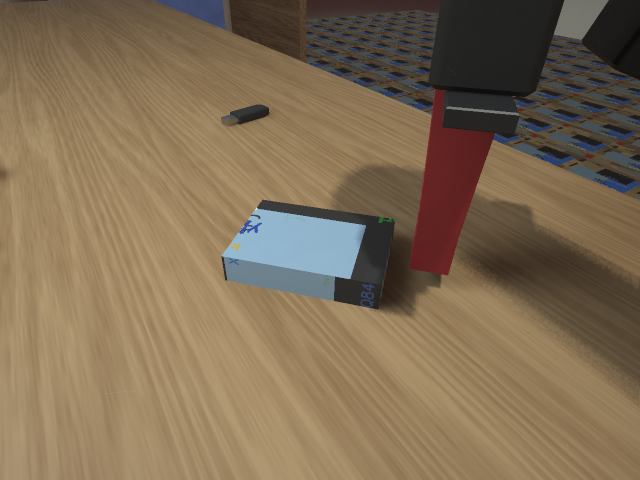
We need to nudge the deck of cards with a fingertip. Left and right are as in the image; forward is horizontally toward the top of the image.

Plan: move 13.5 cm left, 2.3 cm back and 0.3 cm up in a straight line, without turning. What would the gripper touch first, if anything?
The deck of cards
